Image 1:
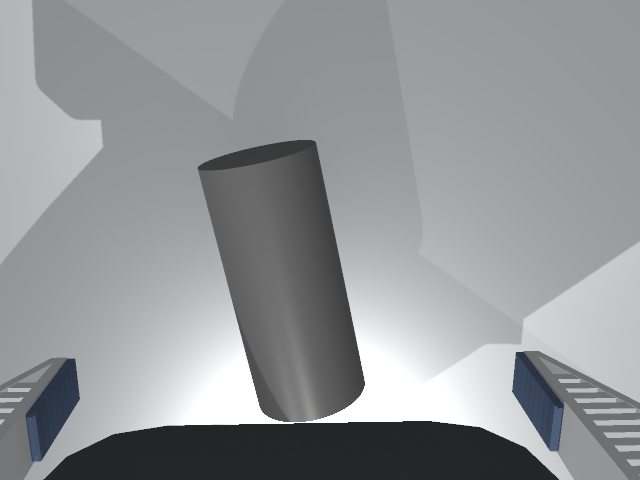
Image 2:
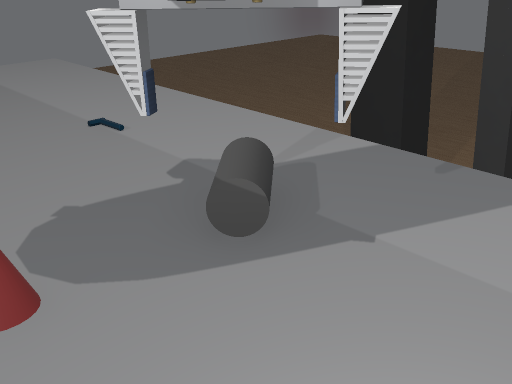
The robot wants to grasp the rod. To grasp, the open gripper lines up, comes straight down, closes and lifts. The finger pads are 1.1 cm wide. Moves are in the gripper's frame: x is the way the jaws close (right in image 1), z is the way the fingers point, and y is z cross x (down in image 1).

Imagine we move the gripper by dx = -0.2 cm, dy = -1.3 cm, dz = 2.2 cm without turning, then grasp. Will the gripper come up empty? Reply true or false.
true
